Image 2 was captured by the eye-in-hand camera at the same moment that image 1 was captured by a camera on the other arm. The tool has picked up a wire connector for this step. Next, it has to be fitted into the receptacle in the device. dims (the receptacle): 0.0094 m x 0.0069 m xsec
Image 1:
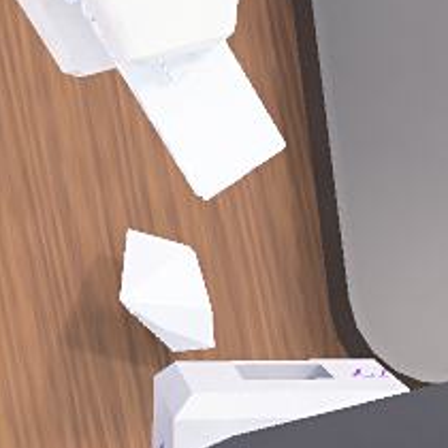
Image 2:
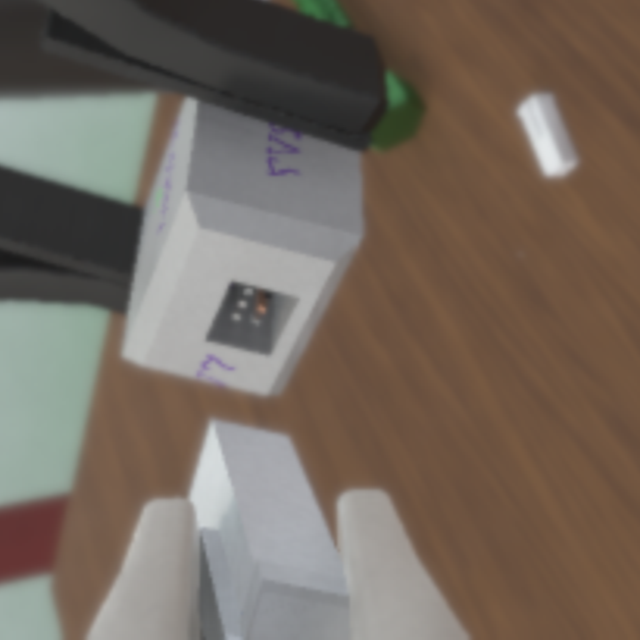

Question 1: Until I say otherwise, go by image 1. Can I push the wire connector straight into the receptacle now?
No. Swing the wire connector's tail end 33° right and 4° away from the camera, pivoting on its leading end. Move the wire connector 4.9 mm right and 3.1 mm away from the camera. Then push it straight in.

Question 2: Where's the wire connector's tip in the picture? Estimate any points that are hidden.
(241, 172)

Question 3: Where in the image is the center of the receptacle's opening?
(283, 371)

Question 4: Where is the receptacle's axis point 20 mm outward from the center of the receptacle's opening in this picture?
(292, 169)

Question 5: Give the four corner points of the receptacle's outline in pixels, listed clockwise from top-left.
(232, 364), (320, 363), (336, 378), (243, 380)

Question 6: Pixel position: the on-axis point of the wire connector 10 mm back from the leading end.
(184, 79)

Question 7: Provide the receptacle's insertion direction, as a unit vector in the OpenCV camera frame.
[-0.01, 0.94, 0.34]

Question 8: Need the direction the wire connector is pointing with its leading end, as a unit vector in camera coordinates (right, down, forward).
[0.54, 0.79, 0.29]

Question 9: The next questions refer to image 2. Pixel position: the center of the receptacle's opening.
(251, 319)

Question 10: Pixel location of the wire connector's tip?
(233, 480)

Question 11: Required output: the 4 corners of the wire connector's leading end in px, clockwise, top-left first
(211, 417), (287, 434), (256, 543), (179, 527)

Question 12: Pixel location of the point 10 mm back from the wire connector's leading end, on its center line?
(255, 550)

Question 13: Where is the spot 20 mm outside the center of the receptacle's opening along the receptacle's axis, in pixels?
(238, 522)

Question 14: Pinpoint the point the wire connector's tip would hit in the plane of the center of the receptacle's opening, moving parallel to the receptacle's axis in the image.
(247, 279)

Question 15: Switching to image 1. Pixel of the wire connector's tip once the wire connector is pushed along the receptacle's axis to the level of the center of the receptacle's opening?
(234, 377)
